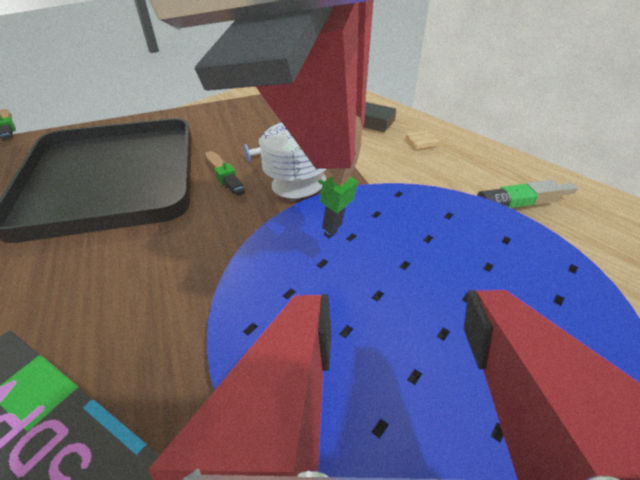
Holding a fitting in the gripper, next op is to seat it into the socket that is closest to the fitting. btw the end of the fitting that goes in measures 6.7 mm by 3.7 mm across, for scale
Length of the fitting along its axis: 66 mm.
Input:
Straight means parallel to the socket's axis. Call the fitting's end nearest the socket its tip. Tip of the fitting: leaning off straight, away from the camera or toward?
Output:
Away

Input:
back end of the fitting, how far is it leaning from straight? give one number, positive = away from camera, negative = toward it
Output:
-6.5°

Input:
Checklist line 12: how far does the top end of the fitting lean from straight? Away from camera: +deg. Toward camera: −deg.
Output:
-6.5°

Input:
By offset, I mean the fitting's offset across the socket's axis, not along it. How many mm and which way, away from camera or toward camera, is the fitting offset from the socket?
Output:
2.2 mm toward the camera.

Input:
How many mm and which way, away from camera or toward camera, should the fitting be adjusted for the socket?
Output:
2.2 mm away from the camera.

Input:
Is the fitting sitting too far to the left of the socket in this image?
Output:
No

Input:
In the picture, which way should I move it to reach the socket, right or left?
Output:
left

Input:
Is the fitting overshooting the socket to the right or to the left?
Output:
right

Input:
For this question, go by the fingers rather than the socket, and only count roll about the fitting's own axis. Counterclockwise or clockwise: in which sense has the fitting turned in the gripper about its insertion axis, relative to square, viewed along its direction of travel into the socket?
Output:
Clockwise

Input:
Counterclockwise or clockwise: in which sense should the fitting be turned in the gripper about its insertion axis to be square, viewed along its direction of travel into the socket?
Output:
Counterclockwise

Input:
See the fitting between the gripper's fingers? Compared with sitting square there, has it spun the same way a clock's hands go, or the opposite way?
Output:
It has spun the same way as a clock's hands, by 27.1°.

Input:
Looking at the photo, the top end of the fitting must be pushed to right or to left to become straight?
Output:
left

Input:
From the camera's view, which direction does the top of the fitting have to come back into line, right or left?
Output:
Left

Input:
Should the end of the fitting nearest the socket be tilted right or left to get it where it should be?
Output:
right
